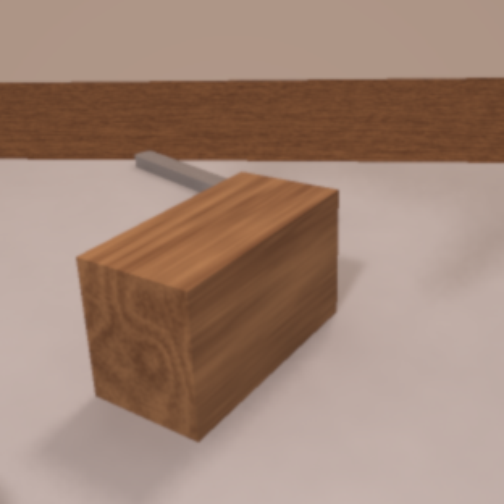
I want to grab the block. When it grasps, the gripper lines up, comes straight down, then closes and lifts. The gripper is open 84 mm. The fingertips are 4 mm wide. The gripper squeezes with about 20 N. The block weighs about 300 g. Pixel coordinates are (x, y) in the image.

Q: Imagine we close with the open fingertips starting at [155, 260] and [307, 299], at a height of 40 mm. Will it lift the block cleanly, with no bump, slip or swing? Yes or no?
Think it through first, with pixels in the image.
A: Way in: clear.
The fingers overlap it by 29 mm from their tips.
Width at the pads: 58 mm
Once gripped, the pads press on it head-on.
Weight: about 300 g
Center of mass: [223, 287], 1 mm horizontally from the middle of where it's gripped
The pads can hold that.
Answer: Yes
